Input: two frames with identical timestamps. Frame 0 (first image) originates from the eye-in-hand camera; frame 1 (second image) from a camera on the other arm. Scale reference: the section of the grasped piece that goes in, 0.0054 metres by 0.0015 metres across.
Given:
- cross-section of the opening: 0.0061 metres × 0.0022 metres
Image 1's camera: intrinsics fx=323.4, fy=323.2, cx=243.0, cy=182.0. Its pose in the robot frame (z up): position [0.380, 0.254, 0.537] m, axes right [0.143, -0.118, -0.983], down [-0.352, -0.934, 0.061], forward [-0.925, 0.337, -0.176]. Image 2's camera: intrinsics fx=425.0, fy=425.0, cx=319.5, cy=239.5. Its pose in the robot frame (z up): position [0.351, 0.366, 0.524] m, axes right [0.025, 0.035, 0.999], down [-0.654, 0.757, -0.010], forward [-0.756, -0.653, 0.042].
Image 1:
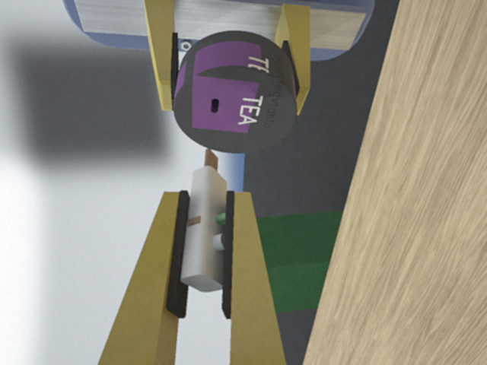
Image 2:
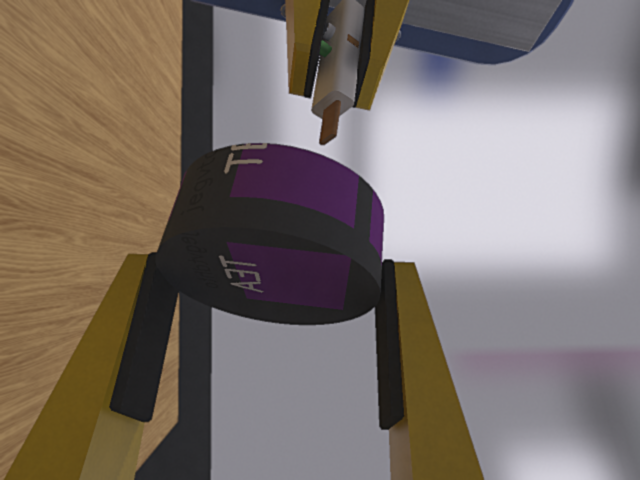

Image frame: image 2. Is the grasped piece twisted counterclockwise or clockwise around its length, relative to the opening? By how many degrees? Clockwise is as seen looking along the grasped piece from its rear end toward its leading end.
36.8° counterclockwise
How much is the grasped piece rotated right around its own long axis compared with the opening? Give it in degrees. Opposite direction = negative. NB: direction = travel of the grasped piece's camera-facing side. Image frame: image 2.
36.8
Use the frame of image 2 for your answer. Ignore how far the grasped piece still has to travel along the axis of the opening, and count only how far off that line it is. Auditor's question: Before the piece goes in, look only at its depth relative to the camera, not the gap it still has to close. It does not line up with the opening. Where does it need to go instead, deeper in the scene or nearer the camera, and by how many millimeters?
Nearer the camera, 1.2 mm
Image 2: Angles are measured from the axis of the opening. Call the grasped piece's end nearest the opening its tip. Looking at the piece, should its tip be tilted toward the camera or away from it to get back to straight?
toward
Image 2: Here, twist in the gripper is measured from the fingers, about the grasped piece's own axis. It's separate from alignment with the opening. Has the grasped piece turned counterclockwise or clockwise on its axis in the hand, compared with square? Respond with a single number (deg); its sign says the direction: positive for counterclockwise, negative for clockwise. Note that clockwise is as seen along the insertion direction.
28.9
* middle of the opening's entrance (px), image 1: (215, 106)
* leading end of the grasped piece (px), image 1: (211, 154)
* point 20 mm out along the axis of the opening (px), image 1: (211, 159)
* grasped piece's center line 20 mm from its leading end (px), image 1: (207, 214)
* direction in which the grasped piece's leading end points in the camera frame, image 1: [-0.01, -0.79, 0.62]
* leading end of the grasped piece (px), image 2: (327, 139)
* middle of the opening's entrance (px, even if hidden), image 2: (317, 203)
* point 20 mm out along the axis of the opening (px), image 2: (329, 126)
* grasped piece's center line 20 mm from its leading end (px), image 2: (337, 68)
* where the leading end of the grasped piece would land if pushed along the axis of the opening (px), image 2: (317, 207)
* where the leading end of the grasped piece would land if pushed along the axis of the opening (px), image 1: (215, 109)
